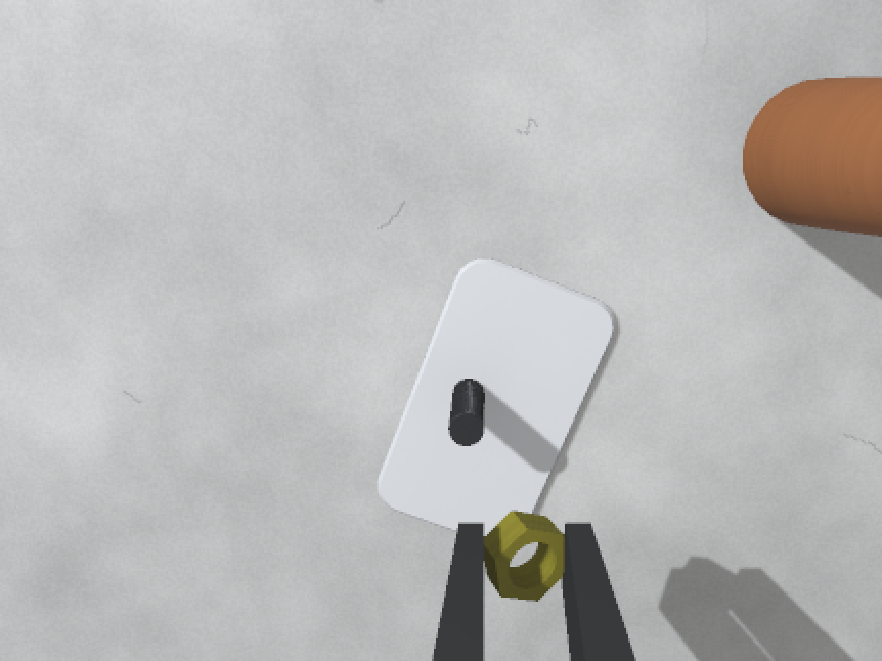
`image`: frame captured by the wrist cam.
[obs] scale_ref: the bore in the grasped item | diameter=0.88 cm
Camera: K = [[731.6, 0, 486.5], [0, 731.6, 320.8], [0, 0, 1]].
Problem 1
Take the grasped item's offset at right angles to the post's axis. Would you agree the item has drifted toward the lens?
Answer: No

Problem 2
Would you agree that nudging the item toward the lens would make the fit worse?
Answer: No

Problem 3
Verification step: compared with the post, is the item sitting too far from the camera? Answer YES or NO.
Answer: YES

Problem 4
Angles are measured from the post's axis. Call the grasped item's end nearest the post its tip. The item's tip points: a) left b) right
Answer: a

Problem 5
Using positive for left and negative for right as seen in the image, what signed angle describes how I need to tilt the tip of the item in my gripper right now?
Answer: -21°

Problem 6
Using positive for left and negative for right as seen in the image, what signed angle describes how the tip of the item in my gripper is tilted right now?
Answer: 21°

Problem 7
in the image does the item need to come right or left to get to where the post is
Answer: left
